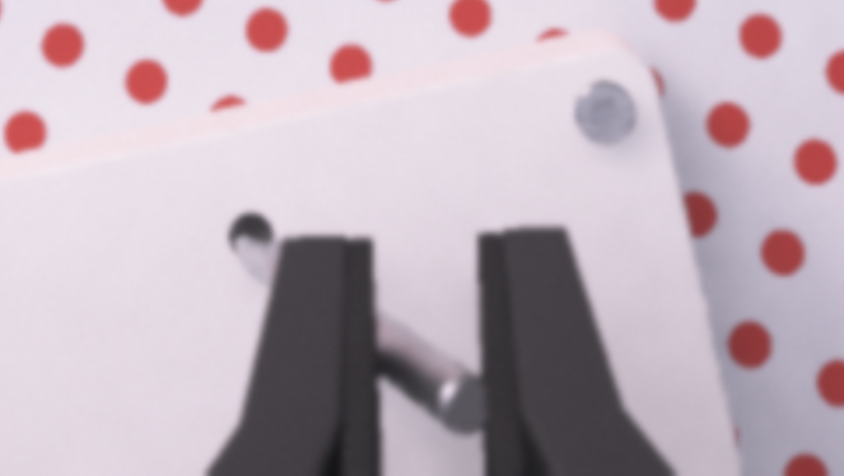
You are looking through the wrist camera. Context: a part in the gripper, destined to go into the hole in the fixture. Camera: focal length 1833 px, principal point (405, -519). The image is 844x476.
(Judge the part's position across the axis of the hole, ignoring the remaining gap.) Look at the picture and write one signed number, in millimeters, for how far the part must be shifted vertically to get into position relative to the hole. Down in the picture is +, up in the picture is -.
-0.9 mm
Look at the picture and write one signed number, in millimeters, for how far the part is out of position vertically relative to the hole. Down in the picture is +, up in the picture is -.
+0.9 mm
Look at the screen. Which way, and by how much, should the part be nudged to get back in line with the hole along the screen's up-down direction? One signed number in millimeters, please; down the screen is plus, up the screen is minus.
-0.9 mm
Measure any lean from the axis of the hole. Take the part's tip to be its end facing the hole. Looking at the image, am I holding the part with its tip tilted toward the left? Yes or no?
Yes
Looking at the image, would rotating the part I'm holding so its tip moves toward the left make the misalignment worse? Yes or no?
Yes
